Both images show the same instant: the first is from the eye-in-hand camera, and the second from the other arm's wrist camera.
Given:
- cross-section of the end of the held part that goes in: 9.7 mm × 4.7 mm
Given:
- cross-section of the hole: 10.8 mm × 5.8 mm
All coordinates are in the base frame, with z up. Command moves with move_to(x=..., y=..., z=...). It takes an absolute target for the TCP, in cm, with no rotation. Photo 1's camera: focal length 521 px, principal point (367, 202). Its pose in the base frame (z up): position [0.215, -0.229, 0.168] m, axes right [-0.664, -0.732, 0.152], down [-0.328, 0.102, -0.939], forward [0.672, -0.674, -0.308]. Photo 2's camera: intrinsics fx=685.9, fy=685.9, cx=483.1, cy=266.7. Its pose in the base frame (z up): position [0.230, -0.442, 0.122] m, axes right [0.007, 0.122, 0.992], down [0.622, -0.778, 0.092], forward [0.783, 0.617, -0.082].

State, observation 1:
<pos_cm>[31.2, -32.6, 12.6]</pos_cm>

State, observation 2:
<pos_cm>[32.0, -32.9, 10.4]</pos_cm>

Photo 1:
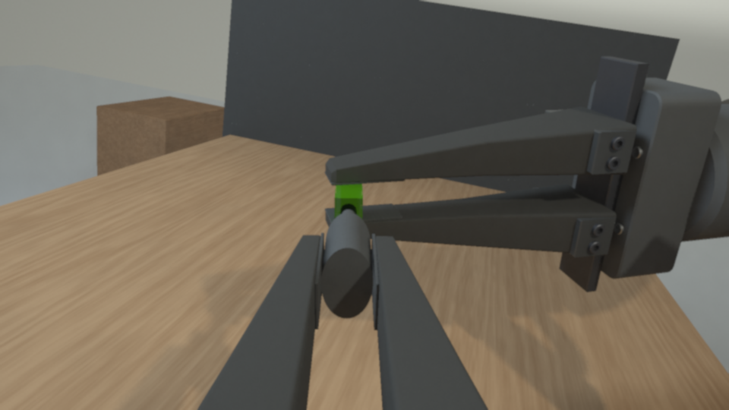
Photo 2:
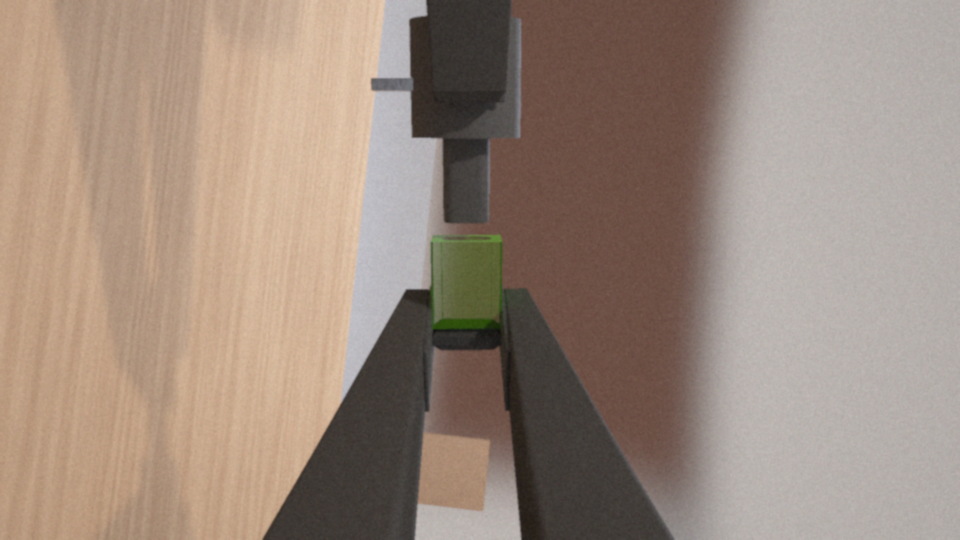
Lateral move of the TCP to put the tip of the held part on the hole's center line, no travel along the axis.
move_to(x=32.0, y=-32.9, z=10.4)

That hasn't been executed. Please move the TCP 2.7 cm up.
move_to(x=32.0, y=-32.9, z=13.1)

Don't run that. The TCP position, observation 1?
[31.2, -32.6, 12.6]
